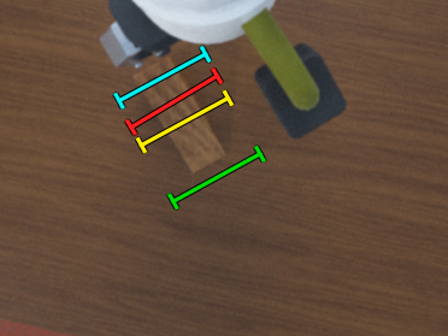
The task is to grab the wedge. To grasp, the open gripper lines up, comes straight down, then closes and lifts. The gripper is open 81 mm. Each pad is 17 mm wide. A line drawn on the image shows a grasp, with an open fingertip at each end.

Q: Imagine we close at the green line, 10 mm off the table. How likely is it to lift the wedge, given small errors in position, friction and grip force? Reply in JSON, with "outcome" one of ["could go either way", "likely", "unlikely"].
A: {"outcome": "unlikely"}
